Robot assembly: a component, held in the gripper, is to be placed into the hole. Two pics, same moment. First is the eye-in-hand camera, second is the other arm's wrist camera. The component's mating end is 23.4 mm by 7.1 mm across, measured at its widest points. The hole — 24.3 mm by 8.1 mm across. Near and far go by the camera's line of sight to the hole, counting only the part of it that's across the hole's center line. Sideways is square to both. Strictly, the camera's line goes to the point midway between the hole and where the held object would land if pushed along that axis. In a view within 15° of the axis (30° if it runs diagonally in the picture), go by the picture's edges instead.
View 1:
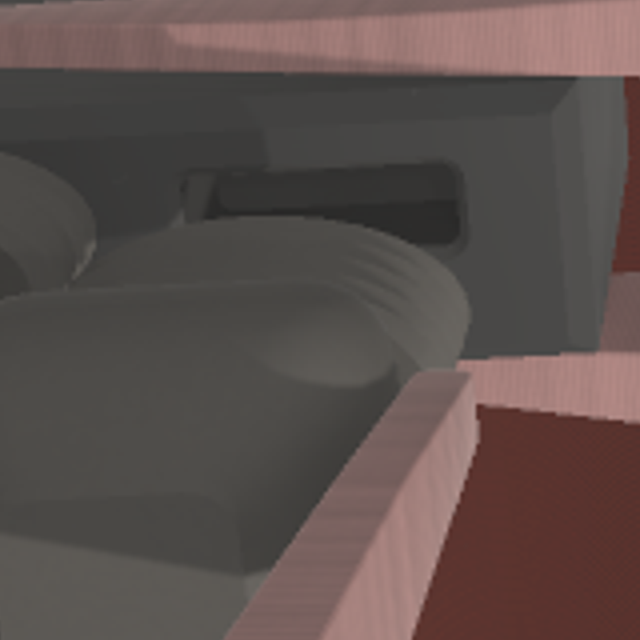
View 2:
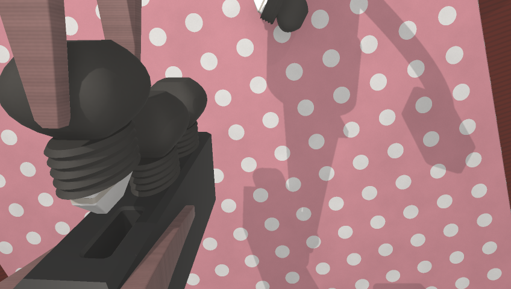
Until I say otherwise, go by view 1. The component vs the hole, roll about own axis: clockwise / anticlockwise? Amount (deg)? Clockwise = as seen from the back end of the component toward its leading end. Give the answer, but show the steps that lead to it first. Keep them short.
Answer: Across its leading end, its midline runs from [230, 262] to [359, 255]
Matched to the hole, that would run from [230, 262] to [359, 255]
So it's rolled about 0°
=> 0°
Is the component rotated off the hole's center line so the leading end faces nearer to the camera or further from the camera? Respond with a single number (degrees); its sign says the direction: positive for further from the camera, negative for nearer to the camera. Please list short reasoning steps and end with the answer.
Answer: Leading end at [295, 259]
30 mm back along its center line: [199, 444]
If it were straight, that would be at [199, 442]
The difference has a component of 1.2 px further from the camera
At about 12.85 px/mm, that's 1.2 / 12.85 = 0.1 mm
Its back end leans asin(0.1 / 30) = 0° that way
=> 0
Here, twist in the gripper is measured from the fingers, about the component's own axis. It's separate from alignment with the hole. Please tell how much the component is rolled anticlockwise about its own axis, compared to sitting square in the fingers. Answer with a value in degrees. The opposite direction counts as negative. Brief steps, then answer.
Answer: Across its leading end, its midline runs from [230, 262] to [359, 255]
Square in the fingers, that would run from [230, 262] to [359, 255]
So it's rolled about 0°
=> 0
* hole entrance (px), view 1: [319, 214]
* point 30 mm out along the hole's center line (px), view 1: [234, 378]
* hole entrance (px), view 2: [115, 228]
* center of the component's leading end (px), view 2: [110, 203]
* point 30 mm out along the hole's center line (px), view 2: [96, 142]
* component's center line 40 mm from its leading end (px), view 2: [81, 72]
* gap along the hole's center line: 9.5 mm
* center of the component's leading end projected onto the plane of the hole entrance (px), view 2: [116, 229]
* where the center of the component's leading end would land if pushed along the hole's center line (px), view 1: [319, 213]
